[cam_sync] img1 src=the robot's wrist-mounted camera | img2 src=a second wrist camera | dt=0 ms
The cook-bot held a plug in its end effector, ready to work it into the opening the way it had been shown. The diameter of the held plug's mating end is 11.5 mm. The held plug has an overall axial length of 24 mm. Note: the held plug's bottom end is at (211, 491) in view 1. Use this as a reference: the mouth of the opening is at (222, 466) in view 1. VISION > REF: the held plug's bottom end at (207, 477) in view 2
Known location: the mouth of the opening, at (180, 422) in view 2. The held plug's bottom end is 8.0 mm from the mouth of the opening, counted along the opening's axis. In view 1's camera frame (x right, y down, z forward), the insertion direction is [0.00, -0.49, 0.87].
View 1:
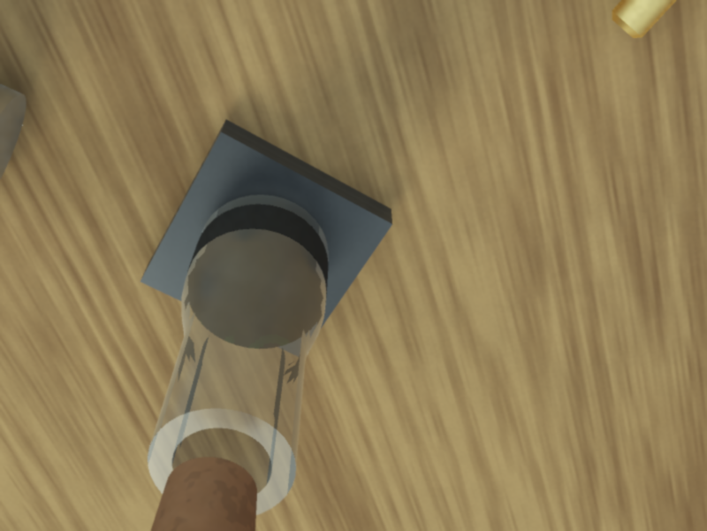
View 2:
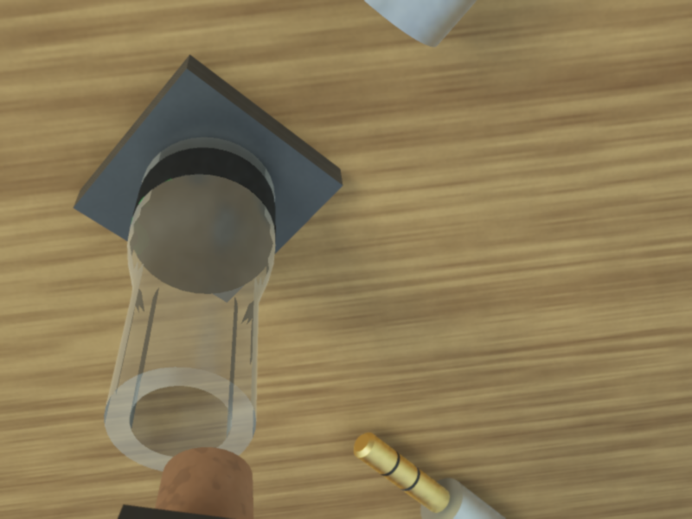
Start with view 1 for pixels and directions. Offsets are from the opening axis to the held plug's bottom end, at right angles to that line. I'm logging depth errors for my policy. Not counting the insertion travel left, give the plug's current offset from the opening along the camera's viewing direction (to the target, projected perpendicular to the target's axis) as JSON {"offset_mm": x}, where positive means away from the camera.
{"offset_mm": -4}
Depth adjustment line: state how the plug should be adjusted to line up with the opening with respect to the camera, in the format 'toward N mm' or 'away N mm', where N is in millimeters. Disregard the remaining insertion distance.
away 4 mm
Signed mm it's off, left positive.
1 mm
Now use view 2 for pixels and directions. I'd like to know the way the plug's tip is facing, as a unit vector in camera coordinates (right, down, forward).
[-0.06, -0.58, 0.81]
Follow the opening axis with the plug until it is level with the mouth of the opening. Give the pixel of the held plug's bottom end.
(211, 426)
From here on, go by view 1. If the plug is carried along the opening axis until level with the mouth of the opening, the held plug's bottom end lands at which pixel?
(221, 443)
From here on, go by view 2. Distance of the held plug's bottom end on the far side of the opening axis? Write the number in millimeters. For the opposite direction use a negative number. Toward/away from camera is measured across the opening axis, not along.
0
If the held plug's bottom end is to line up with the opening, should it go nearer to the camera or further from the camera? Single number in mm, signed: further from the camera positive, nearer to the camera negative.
0
